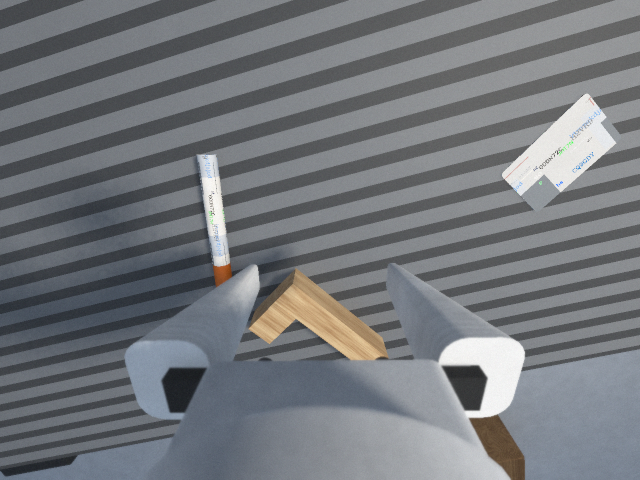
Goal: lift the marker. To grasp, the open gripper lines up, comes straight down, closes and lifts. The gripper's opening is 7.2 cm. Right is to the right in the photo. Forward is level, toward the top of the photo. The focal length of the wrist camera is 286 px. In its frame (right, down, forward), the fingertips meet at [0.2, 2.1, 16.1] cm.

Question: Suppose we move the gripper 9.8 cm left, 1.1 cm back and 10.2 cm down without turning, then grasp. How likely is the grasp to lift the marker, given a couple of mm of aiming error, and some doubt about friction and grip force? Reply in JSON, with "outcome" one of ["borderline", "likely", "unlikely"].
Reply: {"outcome": "borderline"}
